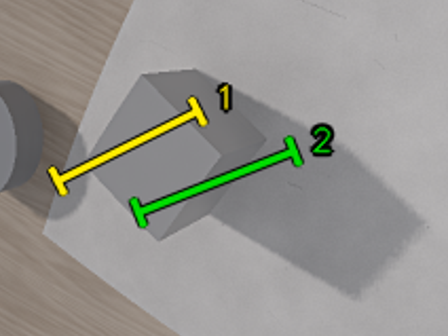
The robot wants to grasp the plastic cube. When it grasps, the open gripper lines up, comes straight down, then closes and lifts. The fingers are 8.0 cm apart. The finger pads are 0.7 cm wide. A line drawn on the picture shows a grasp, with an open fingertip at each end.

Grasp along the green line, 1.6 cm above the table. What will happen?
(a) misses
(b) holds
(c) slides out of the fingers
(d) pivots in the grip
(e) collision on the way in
c
